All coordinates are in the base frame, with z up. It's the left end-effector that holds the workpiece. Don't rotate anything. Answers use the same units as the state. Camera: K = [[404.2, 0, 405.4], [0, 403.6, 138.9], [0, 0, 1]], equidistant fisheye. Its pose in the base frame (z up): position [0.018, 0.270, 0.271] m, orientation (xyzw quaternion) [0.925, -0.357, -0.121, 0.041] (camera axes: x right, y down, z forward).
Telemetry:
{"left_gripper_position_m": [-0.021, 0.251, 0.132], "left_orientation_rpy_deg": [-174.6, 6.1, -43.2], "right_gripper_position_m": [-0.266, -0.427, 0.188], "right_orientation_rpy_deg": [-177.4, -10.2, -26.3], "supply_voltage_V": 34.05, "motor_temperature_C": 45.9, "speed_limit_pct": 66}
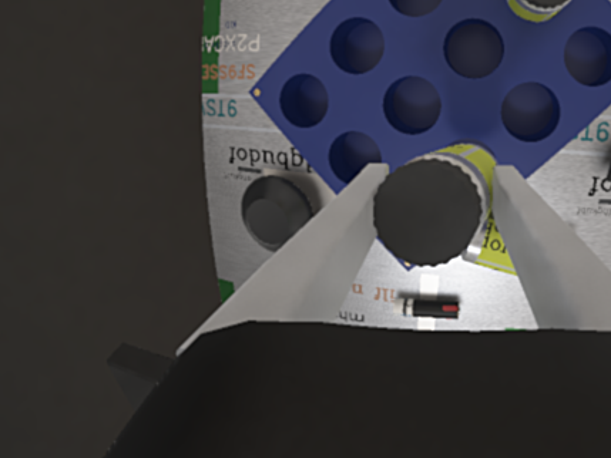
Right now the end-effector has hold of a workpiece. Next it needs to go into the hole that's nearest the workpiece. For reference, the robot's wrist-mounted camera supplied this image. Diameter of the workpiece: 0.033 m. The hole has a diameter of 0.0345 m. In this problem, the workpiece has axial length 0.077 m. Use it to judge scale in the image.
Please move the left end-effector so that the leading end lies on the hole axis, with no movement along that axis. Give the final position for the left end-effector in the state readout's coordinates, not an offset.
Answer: [-0.026, 0.248, 0.132]
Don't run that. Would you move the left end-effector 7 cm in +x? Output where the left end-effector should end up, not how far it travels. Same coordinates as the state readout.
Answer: [0.049, 0.251, 0.132]
